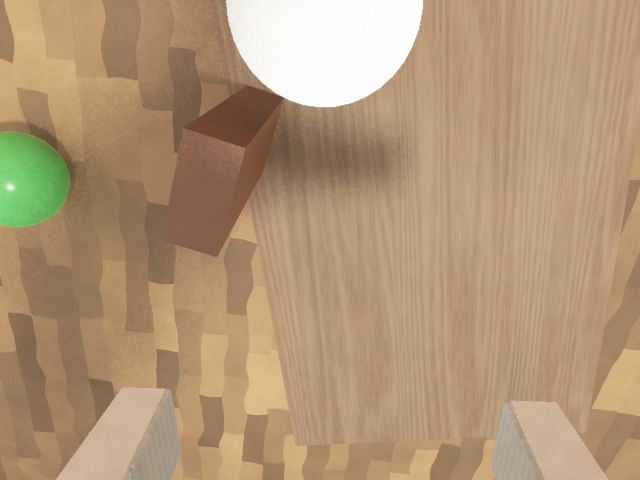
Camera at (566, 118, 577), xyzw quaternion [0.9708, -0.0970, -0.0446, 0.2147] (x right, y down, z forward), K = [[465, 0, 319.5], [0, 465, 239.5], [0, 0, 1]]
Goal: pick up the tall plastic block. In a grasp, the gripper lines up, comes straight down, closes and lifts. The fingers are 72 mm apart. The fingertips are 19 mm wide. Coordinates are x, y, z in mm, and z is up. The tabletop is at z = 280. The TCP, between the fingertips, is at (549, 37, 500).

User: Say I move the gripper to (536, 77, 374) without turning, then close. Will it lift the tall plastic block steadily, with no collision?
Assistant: No
